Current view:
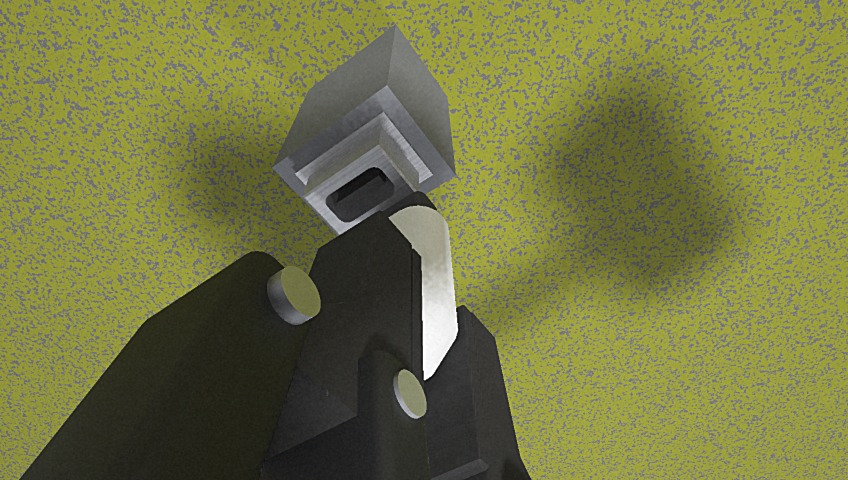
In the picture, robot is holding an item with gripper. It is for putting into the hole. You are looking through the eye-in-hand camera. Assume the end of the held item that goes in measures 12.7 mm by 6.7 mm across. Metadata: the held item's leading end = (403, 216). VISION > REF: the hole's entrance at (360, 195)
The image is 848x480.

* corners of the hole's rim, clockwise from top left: (321, 200), (376, 163), (399, 191), (345, 225)
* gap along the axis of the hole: 0.2 mm
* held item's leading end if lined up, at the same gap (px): (360, 196)

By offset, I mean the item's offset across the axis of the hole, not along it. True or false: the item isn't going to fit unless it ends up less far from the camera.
True

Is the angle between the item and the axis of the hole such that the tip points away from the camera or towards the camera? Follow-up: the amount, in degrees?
towards, 1 degree
